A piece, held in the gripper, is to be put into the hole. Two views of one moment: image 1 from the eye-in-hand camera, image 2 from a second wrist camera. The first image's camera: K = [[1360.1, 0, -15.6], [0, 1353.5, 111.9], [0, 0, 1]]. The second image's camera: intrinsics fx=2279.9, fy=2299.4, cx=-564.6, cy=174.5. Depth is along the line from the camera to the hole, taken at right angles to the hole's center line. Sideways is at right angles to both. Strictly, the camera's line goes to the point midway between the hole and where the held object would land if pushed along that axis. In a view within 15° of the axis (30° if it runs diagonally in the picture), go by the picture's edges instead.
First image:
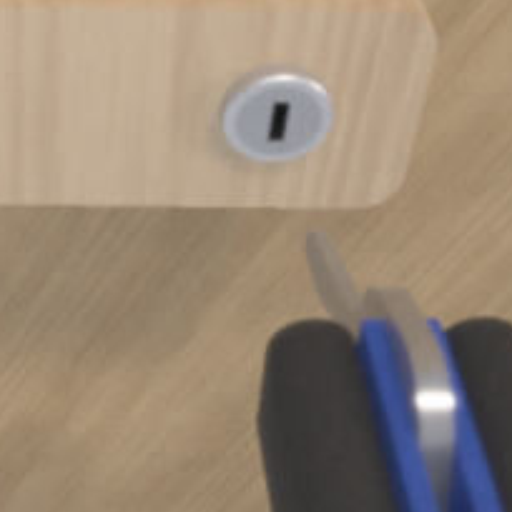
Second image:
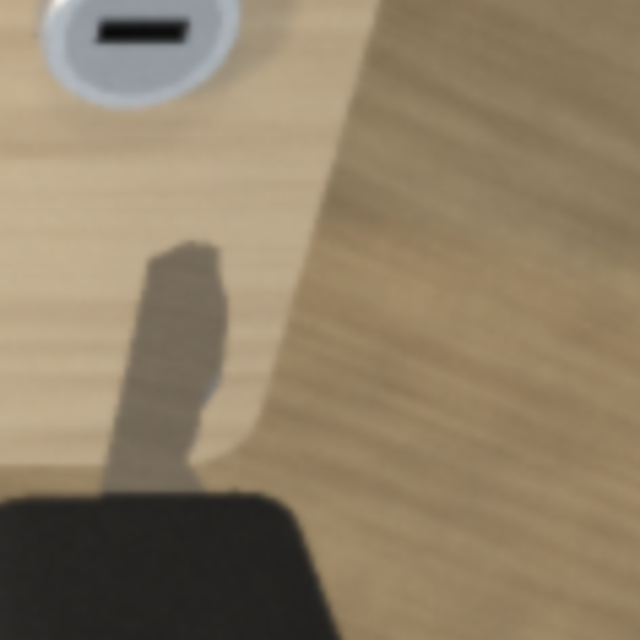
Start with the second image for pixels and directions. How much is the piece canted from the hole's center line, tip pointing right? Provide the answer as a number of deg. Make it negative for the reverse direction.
18
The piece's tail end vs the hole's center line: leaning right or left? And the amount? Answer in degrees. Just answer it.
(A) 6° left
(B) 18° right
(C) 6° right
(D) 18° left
D
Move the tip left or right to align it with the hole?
Right
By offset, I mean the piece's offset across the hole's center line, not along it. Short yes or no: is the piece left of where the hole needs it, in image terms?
Yes
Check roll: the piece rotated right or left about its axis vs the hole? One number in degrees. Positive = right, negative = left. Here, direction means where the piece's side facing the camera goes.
-2
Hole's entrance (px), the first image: x=278, y=121
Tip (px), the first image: x=313, y=245
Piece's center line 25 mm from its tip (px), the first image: x=353, y=331
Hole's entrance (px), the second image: x=142, y=32
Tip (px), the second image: x=201, y=254
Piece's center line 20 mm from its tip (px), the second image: x=168, y=432
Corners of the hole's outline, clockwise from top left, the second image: x=99, y=20, x=190, y=20, x=184, y=44, x=94, y=44
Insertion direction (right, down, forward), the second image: [0.02, -0.62, 0.78]
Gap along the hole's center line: 29.5 mm
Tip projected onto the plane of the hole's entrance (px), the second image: x=119, y=32
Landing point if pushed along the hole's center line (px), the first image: x=280, y=111
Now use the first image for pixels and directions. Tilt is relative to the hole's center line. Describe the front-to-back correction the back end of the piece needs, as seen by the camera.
Leaning away from the camera
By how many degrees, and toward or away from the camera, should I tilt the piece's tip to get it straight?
19 degrees, toward the camera.
